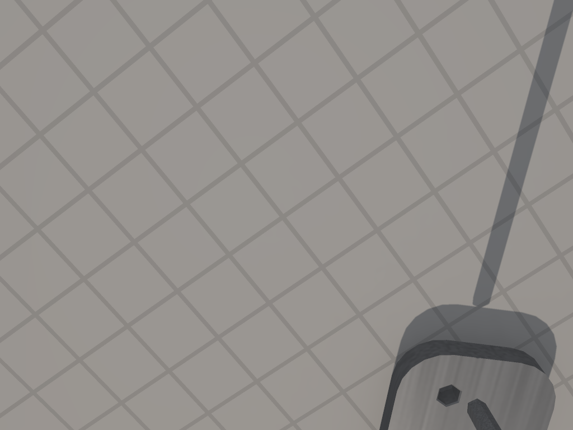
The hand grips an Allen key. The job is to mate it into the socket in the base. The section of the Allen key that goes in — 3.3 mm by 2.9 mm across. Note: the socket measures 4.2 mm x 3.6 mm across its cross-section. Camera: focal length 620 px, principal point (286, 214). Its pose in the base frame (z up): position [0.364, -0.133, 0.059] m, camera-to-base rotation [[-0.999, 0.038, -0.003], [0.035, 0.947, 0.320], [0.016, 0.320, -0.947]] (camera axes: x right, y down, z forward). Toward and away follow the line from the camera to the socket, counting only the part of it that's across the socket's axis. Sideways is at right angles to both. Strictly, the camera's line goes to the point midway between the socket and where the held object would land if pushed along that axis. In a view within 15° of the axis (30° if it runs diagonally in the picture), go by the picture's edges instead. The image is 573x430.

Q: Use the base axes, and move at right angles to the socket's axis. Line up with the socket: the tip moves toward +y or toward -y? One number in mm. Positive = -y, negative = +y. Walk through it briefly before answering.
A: Move to the right ≈ -3.3 mm, along [-0.91, -0.41, 0.00]
Move further from the camera ≈ -0.1 mm, along [-0.41, 0.91, 0.00]
y: -3.3 × -0.41 + -0.1 × 0.91 = 1.3 mm
Answer: -1.3
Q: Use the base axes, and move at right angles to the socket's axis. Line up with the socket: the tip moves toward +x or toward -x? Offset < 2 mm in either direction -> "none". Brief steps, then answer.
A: Move to the right ≈ -3.3 mm, along [-0.91, -0.41, 0.00]
Move further from the camera ≈ -0.1 mm, along [-0.41, 0.91, 0.00]
x: -3.3 × -0.91 + -0.1 × -0.41 = 3.0 mm
Answer: +x
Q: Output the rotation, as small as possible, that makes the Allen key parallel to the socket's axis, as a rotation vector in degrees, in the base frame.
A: [-7, -1, 0]
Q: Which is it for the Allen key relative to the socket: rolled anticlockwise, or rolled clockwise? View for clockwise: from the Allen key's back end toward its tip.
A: anticlockwise
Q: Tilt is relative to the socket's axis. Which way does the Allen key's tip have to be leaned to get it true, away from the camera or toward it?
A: Toward
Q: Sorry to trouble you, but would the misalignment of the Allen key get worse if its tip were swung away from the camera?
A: Yes
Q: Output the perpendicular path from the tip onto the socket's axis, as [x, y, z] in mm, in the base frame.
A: [3.0, 1.3, 0.0]
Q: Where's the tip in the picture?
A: (475, 407)
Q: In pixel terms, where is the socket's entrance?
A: (449, 395)
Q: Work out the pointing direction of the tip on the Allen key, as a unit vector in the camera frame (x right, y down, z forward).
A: [0.01, -0.20, 0.98]
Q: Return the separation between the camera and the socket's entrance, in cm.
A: 11.6 cm
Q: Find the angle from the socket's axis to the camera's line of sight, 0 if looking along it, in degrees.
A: 38
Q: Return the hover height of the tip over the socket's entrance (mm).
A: 5.2
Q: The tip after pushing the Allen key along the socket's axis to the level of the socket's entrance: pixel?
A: (466, 388)
